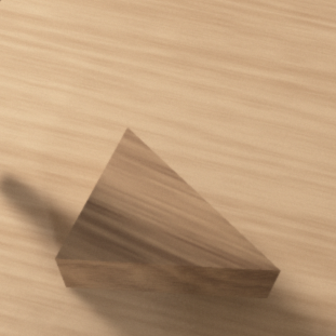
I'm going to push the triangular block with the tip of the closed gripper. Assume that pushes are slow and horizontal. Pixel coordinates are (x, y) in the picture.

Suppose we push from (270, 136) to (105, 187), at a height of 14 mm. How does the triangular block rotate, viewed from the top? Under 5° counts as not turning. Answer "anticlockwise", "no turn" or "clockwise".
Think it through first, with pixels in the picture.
In the picture, it goes mostly left.
The center of mass is at (153, 233).
The push's line passes above the center of mass.
Pushing left, above the center of mass, turns it counterclockwise.
Answer: anticlockwise
